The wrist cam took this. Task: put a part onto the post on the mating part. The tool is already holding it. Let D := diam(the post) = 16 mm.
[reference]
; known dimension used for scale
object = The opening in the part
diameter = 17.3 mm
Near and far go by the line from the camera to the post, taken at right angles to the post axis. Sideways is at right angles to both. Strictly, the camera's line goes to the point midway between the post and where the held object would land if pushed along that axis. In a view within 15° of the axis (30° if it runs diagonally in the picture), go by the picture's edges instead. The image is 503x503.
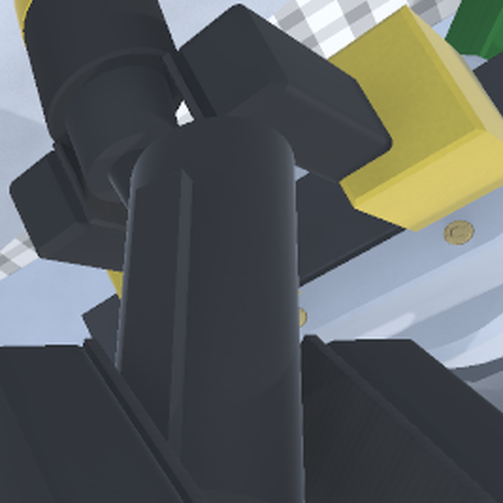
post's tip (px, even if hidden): (149, 211)
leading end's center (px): (210, 174)
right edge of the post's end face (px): (166, 205)
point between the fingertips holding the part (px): (179, 395)
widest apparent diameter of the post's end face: 36 px
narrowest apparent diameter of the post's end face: 20 px
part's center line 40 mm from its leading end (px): (202, 426)
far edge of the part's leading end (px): (222, 225)
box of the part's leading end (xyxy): [131, 114, 294, 227]
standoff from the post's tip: 7 mm
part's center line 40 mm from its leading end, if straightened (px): (307, 435)
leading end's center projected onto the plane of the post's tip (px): (195, 136)

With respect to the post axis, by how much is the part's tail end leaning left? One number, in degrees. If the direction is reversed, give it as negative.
14

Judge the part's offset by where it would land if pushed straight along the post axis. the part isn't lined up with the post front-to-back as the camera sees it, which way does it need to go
back, away from the camera

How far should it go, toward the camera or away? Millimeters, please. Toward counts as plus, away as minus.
-11 mm
